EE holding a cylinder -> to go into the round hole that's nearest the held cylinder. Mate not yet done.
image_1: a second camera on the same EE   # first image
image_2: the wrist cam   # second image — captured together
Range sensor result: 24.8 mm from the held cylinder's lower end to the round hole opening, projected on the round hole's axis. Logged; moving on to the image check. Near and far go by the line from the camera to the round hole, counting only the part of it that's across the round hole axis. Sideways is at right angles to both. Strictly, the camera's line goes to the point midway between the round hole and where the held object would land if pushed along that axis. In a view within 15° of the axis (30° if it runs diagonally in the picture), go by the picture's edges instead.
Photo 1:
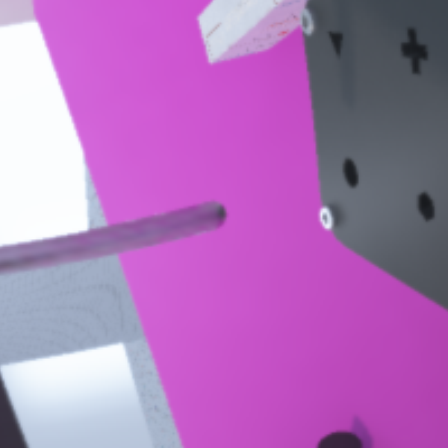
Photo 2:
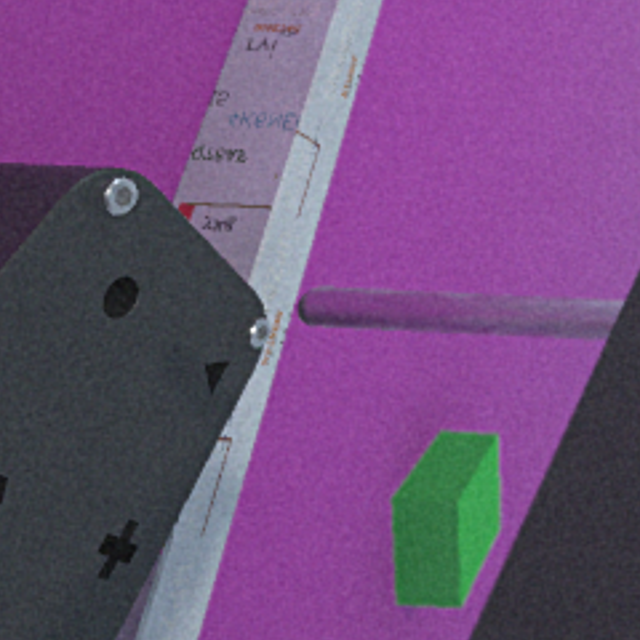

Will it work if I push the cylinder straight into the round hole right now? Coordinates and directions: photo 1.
Yes. It's lined up and straight, so slide it straight in.
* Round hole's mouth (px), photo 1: [350, 173]
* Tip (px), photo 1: [225, 211]
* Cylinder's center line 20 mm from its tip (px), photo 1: [113, 239]
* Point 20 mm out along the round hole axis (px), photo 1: [251, 204]
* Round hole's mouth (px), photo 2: [122, 297]
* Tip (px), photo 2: [300, 305]
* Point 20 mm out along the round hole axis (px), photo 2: [266, 304]
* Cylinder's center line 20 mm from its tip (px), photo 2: [445, 312]
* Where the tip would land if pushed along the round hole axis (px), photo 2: [122, 297]
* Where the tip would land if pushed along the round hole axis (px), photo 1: [350, 173]

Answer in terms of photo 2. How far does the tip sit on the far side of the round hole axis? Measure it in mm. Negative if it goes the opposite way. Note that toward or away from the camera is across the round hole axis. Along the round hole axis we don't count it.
0.0
